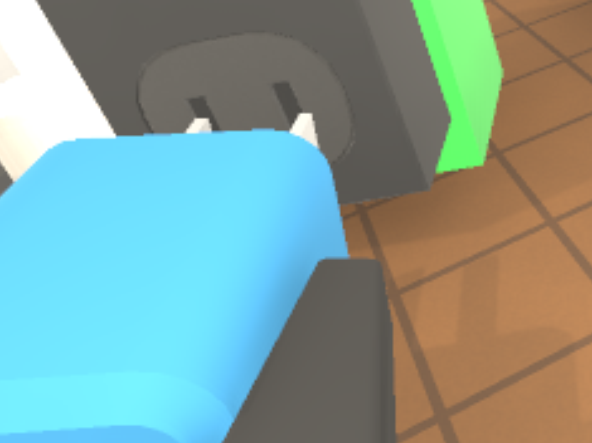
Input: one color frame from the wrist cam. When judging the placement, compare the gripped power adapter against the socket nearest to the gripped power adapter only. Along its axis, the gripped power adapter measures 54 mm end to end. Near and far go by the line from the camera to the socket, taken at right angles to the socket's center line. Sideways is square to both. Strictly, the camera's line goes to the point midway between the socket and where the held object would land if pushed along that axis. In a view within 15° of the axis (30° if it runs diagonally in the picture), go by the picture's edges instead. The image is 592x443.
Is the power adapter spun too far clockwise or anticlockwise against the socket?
clockwise

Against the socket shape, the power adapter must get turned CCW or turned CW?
CCW

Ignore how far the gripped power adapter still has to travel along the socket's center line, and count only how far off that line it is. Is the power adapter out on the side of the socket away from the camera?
No

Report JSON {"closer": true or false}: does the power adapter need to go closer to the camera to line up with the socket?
{"closer": false}

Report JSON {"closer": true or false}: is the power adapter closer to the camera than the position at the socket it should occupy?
{"closer": true}

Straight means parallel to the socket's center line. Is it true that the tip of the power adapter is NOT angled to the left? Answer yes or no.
no

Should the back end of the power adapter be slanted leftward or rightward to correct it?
It should be slanted leftward.

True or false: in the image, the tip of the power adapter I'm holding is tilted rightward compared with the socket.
False

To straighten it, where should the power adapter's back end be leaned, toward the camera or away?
It should be leaned away from the camera.

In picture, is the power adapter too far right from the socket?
Yes

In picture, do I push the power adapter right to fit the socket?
No
